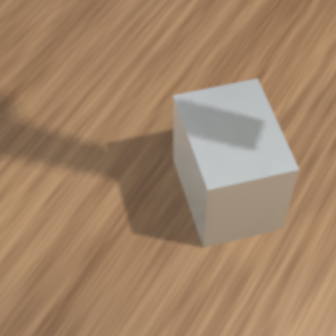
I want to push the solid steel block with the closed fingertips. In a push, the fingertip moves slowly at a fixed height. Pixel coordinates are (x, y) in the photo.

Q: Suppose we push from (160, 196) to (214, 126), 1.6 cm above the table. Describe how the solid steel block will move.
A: It slides, and turns clockwise by about 40° (seen from above).

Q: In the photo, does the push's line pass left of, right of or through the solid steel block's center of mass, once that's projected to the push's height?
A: Left of it

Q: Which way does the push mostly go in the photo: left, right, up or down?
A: up
